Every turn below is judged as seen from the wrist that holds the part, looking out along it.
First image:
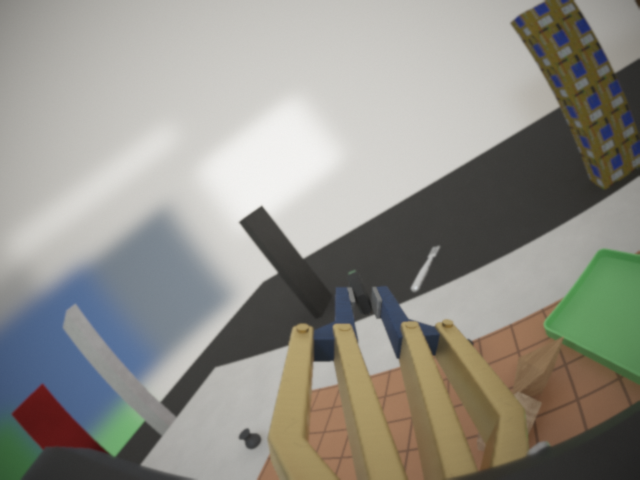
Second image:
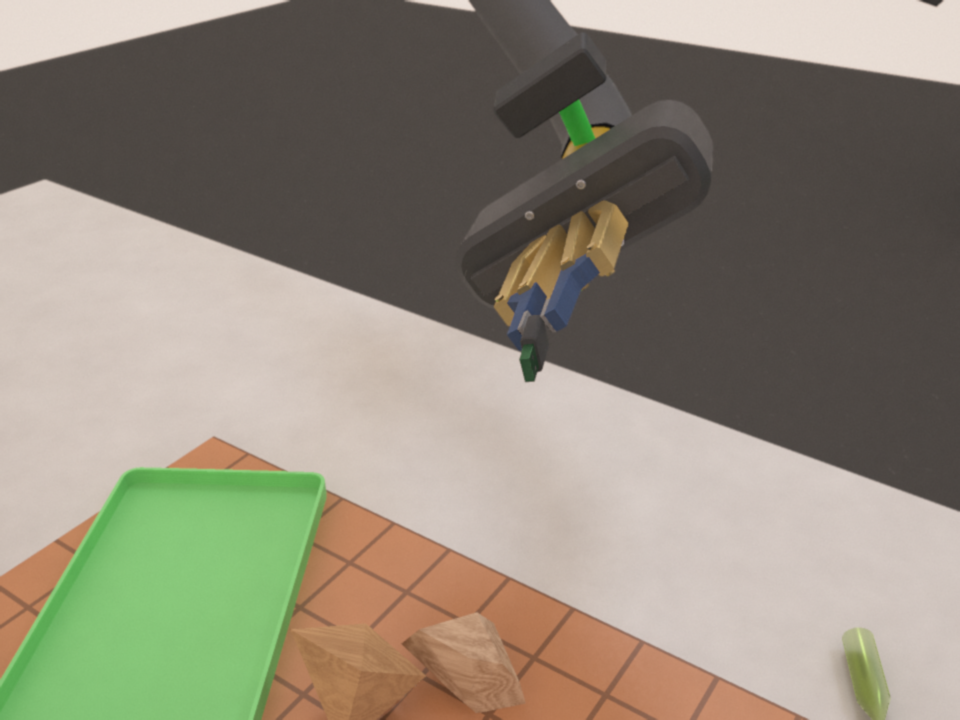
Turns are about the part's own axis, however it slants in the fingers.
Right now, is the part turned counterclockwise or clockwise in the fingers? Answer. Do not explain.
Counterclockwise

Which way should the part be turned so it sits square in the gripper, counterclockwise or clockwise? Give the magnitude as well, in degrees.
Clockwise, 23.2 degrees
